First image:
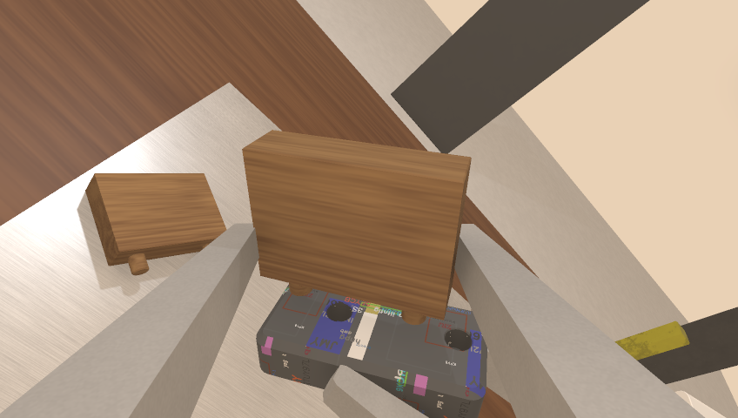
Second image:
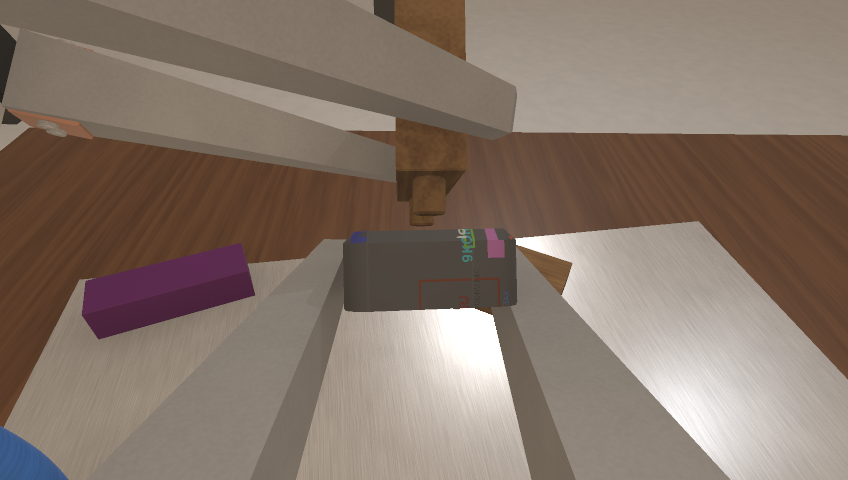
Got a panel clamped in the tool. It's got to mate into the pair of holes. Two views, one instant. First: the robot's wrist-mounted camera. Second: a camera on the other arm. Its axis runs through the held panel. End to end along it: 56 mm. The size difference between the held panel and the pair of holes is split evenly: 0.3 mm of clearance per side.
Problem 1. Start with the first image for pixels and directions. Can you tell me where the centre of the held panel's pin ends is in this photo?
(355, 302)
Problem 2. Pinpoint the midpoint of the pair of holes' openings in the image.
(397, 324)
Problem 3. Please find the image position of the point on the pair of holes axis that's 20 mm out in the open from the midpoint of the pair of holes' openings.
(402, 279)
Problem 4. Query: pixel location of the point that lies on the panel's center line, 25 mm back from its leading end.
(355, 243)
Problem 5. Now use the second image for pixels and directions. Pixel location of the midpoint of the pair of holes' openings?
(424, 232)
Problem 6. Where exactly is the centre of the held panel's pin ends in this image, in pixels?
(424, 221)
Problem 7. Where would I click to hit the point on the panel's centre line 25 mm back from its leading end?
(424, 137)
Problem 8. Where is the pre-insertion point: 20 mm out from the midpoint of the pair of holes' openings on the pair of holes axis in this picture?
(422, 156)
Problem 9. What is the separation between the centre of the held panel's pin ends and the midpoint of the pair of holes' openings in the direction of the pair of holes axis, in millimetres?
3.7 mm
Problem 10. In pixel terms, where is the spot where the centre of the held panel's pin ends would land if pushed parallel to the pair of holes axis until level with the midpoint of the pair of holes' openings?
(425, 233)
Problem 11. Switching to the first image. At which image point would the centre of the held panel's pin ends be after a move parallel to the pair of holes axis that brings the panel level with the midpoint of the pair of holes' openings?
(355, 310)
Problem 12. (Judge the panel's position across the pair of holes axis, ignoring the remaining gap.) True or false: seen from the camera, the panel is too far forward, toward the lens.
False
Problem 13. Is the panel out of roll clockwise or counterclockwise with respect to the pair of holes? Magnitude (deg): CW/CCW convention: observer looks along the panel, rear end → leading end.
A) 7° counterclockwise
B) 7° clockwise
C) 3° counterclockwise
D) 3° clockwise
D
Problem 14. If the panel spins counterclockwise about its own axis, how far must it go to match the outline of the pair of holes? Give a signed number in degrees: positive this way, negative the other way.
+3
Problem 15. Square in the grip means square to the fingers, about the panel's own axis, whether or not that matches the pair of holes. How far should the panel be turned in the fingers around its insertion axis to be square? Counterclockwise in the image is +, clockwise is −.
20°
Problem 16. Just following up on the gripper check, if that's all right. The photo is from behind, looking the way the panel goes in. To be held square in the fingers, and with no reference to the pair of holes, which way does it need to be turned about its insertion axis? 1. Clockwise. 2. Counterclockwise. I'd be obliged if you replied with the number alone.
2
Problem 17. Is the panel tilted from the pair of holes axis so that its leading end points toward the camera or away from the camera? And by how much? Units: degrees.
toward, 1°
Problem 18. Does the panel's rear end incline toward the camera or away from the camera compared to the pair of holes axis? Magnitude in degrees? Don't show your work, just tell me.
away, 1°
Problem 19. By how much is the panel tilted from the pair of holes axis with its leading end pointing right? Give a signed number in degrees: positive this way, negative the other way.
+2
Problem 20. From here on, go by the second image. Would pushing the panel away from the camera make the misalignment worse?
Yes
